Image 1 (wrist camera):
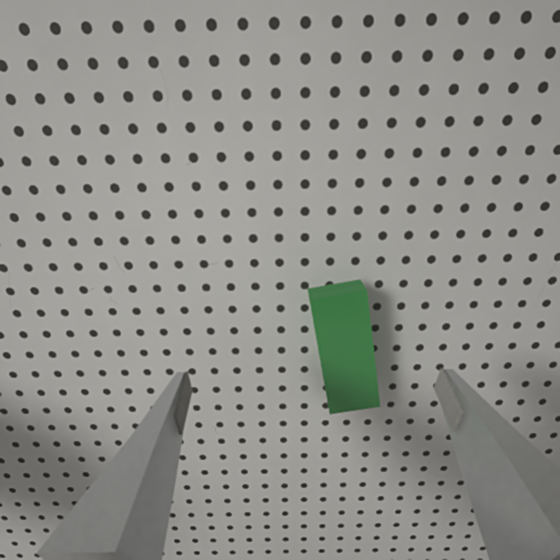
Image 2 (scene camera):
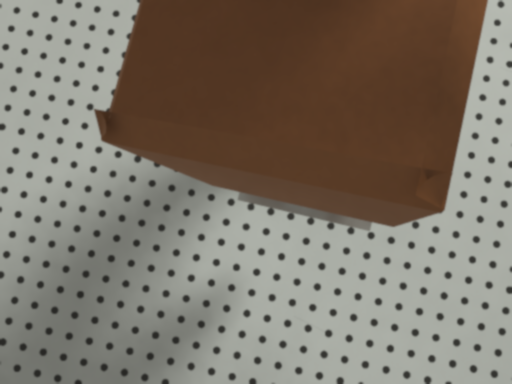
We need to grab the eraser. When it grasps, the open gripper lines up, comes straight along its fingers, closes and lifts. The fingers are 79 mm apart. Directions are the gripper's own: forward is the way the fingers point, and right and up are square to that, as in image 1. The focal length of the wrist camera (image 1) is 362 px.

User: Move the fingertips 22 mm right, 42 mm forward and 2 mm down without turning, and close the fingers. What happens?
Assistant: It's held firmly, and lifts cleanly.

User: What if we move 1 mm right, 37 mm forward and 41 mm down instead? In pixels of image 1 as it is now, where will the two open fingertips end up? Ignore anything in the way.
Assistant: (220, 374) and (389, 372)

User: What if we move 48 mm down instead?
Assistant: (209, 459) and (407, 457)

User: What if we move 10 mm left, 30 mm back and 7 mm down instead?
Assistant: (133, 491) and (431, 488)

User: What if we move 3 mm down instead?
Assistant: (192, 387) and (434, 384)

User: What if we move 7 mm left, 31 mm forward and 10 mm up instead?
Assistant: (183, 295) and (394, 293)

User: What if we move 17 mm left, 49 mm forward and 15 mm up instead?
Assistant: (166, 260) and (359, 258)
